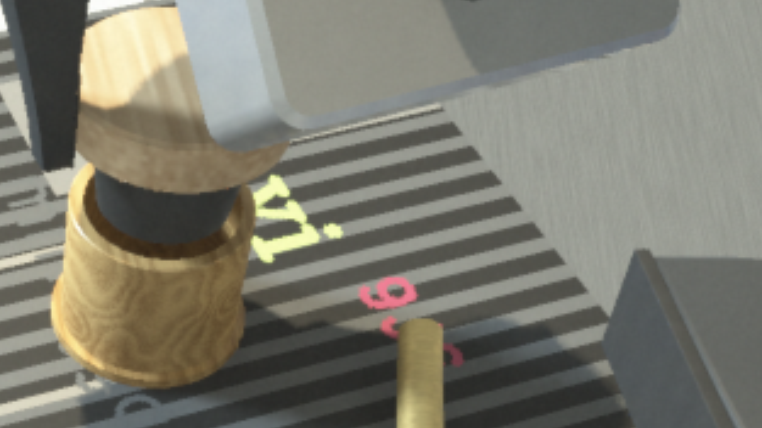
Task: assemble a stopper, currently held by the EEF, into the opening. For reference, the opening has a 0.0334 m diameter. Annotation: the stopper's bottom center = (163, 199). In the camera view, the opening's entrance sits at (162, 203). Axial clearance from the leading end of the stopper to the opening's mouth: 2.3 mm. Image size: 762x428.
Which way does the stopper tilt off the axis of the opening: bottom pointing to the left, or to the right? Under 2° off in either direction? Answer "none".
none

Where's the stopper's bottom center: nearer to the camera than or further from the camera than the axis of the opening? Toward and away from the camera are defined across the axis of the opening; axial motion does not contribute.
nearer

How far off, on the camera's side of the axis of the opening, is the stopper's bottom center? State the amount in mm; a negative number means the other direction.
1

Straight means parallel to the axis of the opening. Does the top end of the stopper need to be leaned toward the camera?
Yes

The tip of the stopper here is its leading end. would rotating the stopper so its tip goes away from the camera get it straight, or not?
yes

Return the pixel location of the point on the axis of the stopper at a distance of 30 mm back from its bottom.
(180, 78)

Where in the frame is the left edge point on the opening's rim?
(83, 193)

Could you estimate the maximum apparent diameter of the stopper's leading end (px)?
135 px

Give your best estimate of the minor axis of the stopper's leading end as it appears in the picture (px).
86 px

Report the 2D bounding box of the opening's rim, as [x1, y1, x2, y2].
[82, 149, 242, 260]

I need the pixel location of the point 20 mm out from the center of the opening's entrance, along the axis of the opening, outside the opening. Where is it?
(173, 129)

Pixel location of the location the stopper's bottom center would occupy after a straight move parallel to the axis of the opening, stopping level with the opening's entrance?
(162, 207)

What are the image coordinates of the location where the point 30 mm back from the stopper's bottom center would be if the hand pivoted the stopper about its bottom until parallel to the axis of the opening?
(179, 83)

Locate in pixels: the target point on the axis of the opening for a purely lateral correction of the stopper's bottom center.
(163, 195)
